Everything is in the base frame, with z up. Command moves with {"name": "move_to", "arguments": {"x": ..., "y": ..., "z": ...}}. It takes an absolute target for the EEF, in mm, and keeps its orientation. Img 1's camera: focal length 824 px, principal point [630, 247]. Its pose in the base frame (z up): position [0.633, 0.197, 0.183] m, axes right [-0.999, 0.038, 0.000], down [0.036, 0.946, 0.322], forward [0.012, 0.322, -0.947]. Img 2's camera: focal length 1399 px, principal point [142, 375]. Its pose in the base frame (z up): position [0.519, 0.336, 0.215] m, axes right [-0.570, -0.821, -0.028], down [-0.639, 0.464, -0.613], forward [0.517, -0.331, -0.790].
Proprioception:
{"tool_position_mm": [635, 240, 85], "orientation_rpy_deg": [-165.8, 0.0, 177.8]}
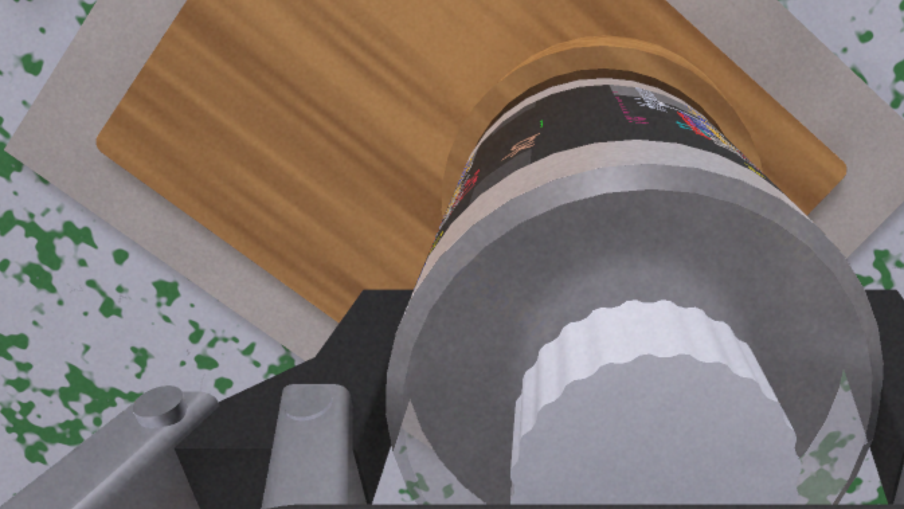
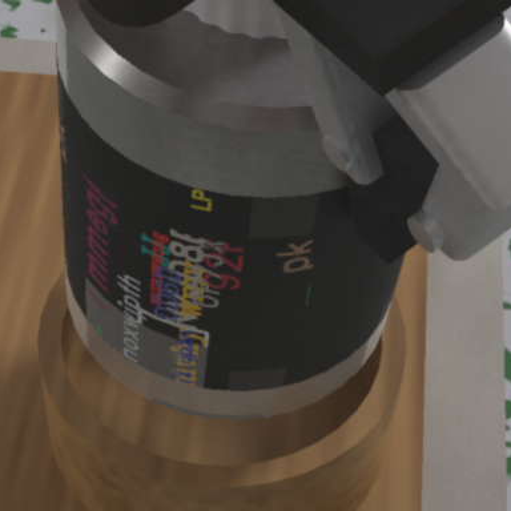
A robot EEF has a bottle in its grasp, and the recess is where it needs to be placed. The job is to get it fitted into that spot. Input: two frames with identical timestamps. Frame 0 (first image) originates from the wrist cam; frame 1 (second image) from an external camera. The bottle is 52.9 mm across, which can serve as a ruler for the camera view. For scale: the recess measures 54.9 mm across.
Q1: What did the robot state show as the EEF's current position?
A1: [635, 240, 85]

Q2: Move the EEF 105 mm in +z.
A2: {"name": "move_to", "arguments": {"x": 635, "y": 240, "z": 190}}

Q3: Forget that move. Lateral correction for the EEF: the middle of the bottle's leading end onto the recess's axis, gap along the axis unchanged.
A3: {"name": "move_to", "arguments": {"x": 635, "y": 241, "z": 85}}
